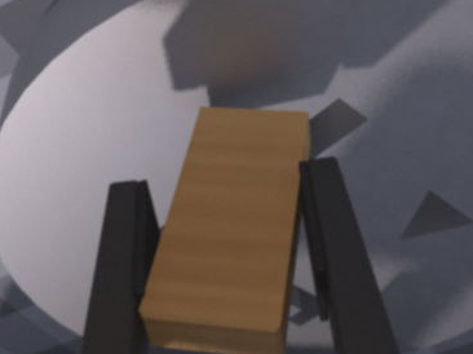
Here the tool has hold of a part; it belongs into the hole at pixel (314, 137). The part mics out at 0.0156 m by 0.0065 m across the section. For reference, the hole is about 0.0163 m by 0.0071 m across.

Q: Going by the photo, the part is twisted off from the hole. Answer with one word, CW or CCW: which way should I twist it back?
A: CCW

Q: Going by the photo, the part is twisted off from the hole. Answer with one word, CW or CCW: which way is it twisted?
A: CW

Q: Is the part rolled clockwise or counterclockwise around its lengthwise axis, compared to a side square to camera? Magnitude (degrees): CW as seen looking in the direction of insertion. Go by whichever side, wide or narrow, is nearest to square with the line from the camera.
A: Counterclockwise, 13 degrees

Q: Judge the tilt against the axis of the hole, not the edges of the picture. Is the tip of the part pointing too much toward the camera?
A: No

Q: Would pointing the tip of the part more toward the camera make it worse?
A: No

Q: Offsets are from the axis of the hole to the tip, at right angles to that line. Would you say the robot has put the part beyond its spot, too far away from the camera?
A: No

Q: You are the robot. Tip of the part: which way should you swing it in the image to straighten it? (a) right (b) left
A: b

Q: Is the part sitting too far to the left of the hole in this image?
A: Yes

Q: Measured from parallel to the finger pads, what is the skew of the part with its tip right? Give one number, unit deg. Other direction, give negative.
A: 13
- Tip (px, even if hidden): [256, 123]
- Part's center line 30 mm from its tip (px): [216, 310]
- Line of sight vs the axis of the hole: 48 degrees
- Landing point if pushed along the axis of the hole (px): [253, 104]
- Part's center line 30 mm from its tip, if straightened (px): [281, 316]
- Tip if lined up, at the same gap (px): [318, 155]
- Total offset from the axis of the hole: 12 mm
